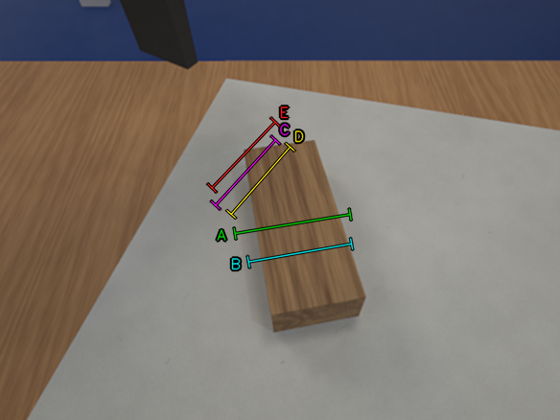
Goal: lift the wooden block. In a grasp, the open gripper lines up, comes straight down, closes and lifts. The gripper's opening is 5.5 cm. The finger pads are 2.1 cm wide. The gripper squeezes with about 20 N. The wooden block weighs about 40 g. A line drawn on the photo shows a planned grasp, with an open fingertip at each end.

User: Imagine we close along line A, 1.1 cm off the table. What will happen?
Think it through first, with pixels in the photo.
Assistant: Open fingertips: (235, 233) and (350, 214)
Way in: clear.
The fingers overlap it by 0.9 cm from their tips.
Width at the pads: 3.6 cm
Once gripped, the pads press on it head-on.
Weight: about 40 g
Center of mass: (296, 225), 0.1 cm horizontally from the middle of where it's gripped
The pads can hold that.
Answer: It's held firmly, and lifts cleanly.
